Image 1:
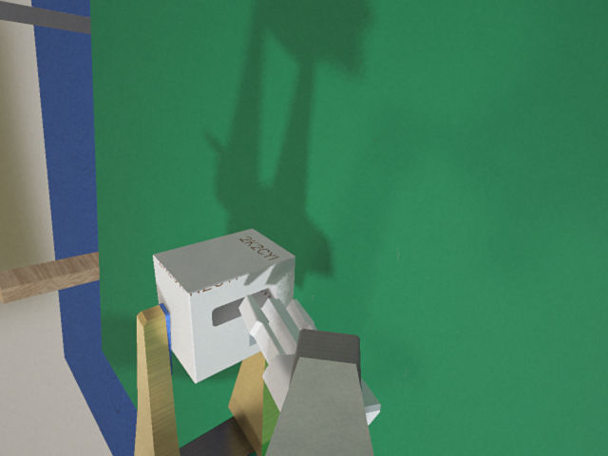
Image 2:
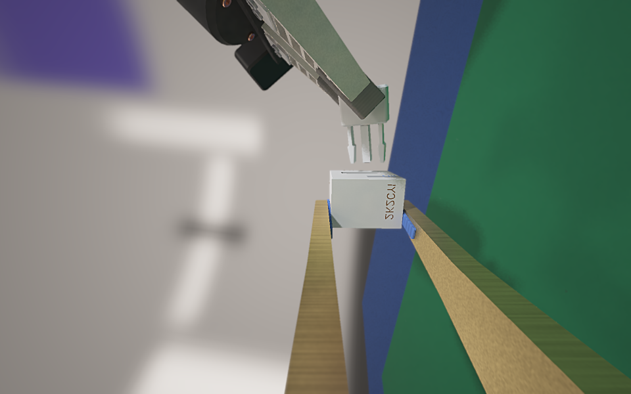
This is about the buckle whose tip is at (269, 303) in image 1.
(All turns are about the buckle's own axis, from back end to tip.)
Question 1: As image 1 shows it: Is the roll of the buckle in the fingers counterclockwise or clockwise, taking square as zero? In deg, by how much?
clockwise, 24°
